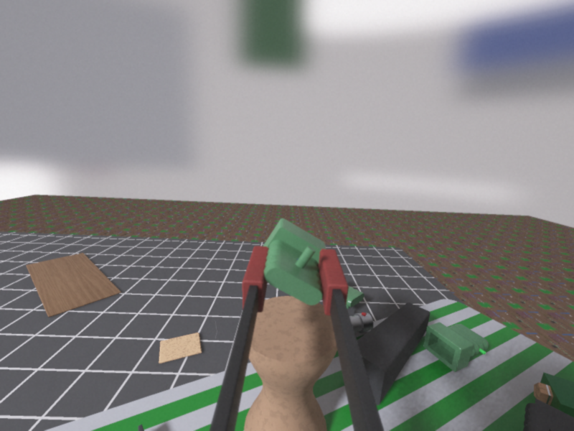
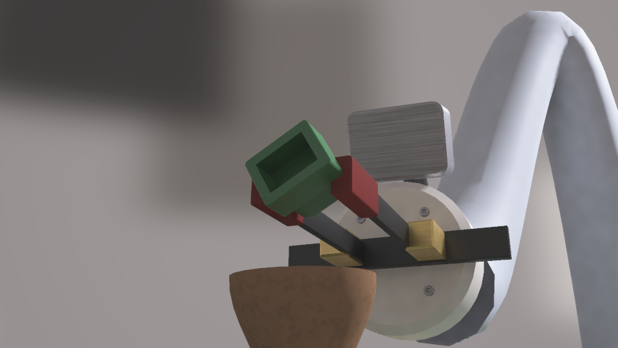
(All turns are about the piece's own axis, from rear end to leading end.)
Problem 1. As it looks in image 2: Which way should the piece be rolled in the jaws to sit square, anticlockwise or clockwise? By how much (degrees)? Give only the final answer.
29° clockwise

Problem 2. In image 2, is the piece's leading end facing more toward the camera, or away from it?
toward

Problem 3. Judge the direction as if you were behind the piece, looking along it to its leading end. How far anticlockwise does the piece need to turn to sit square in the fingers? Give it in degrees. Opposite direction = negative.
29
